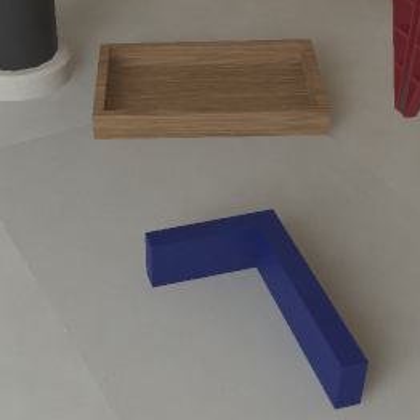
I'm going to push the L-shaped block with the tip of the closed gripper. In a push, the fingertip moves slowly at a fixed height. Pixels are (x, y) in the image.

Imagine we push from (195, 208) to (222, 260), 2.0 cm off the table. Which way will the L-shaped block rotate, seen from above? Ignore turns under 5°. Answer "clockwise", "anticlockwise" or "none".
anticlockwise
